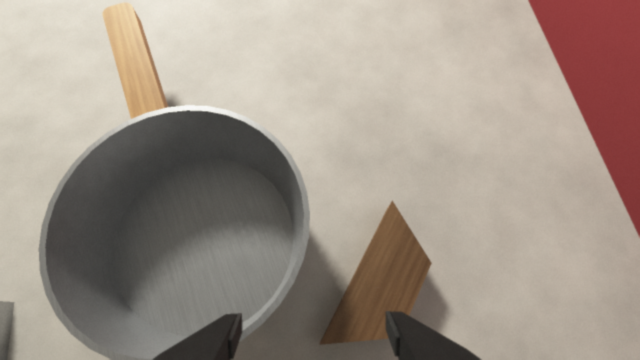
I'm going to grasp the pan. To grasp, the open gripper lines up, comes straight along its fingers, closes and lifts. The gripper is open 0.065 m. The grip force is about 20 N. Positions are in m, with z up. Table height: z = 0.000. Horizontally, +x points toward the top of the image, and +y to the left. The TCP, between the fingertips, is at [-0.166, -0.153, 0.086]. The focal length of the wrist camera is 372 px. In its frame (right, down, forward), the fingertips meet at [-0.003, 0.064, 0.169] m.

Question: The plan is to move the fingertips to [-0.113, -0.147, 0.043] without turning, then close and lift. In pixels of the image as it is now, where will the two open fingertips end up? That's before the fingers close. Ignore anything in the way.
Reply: [252, 230] and [358, 229]

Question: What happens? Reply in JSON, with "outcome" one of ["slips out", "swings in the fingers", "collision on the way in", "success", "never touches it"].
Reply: {"outcome": "swings in the fingers"}

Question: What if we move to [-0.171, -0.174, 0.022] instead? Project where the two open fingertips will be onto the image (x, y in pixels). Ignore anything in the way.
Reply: [295, 332] and [401, 331]

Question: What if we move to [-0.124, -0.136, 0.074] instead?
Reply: [220, 237] and [344, 235]

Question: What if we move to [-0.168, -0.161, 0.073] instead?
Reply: [264, 326] and [397, 324]

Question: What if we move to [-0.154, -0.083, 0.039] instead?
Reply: [136, 301] and [249, 300]
